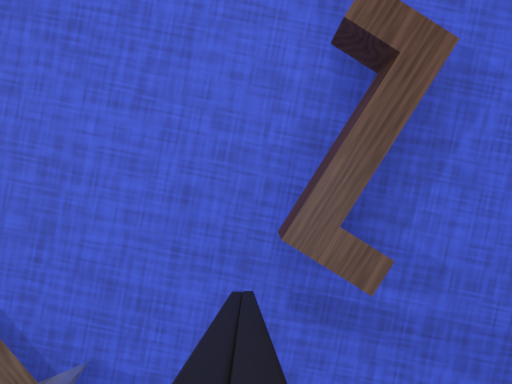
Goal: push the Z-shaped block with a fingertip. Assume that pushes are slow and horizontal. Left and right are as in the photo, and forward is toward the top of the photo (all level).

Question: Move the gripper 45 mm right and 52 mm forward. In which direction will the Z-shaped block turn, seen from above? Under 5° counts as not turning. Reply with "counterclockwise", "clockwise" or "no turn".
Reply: no turn
